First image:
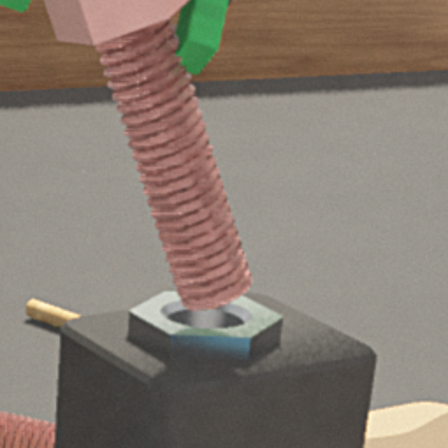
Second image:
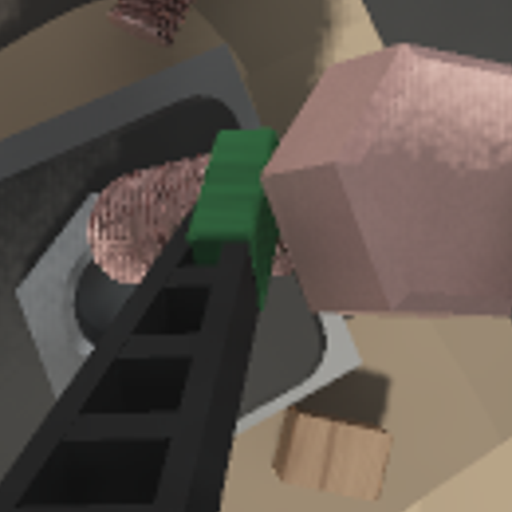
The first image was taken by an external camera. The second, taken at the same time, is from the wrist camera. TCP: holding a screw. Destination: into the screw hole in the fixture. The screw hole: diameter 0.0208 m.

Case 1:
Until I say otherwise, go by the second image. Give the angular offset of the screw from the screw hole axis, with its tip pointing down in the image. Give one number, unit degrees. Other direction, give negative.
3

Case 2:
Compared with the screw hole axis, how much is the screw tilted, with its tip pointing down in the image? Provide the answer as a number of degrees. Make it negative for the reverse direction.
3

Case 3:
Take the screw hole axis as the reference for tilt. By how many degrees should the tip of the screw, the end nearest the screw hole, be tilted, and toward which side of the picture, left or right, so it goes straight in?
22° to the right

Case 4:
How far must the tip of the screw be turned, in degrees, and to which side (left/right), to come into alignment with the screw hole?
22 degrees, right

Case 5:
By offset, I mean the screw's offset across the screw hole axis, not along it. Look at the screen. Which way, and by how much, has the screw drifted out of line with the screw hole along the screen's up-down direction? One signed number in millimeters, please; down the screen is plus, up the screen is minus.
-12.2 mm
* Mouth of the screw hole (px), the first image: [206, 313]
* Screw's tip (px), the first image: [216, 293]
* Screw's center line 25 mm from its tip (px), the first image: [189, 206]
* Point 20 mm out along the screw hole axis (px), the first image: [212, 240]
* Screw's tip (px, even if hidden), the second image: [138, 227]
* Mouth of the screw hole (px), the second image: [132, 297]
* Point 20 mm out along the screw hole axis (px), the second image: [136, 303]
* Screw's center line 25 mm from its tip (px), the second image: [202, 218]
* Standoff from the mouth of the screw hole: 9.7 mm
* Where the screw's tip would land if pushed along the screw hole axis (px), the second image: [136, 228]
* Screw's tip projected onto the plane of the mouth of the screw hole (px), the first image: [213, 328]

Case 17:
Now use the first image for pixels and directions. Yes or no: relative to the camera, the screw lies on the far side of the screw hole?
No
